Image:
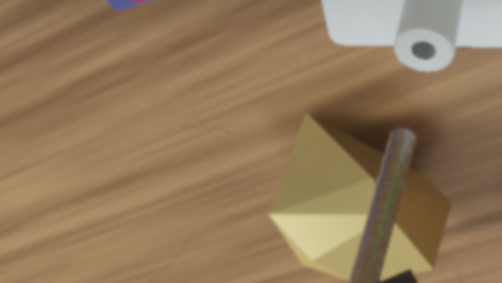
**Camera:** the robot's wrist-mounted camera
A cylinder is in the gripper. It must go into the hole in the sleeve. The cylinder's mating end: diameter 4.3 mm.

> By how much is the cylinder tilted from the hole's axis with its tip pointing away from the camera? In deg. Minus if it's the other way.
-2
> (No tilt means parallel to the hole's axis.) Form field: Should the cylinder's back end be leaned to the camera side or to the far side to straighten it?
The back end should be leaned 2° to the camera side.
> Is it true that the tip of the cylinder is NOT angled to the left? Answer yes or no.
yes
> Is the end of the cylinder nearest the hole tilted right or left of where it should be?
right
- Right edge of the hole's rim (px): (436, 53)
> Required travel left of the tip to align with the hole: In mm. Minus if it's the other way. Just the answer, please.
0
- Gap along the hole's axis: 21 mm
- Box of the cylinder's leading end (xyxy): [390, 126, 416, 144]
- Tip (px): (403, 135)
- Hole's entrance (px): (423, 50)
